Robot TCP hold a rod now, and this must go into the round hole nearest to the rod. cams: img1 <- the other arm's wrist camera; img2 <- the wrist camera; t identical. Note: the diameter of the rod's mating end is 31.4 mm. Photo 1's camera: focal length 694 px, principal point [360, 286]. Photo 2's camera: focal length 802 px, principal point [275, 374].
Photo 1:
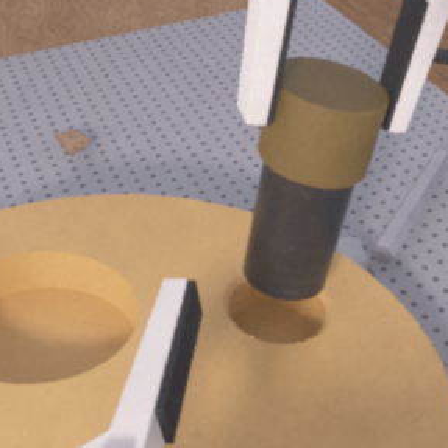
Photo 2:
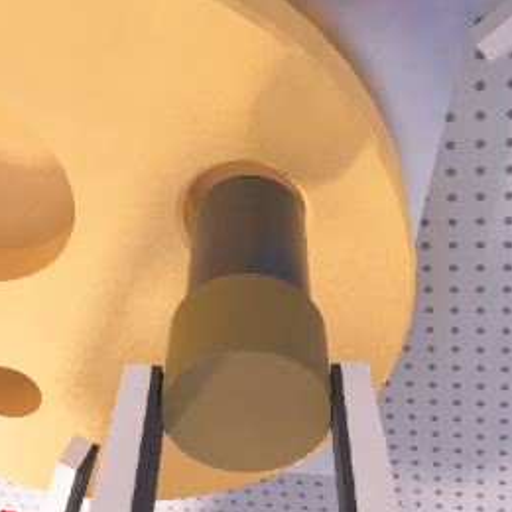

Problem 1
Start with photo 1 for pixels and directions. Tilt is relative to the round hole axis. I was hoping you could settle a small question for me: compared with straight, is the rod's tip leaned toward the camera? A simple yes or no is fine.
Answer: Yes
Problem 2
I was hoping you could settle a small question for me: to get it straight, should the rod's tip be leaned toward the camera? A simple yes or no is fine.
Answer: No
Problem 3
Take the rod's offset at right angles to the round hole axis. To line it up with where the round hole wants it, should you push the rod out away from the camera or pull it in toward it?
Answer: Pull in
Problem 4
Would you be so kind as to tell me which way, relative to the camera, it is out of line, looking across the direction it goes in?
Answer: Away from the camera
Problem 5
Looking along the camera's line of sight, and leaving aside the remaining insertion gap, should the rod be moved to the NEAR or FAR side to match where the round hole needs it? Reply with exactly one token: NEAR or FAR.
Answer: NEAR
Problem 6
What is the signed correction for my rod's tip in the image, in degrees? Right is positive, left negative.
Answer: 2°
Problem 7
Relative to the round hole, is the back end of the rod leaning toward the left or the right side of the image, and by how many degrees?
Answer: Toward the right side, 2 degrees
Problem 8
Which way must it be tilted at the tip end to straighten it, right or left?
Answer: right
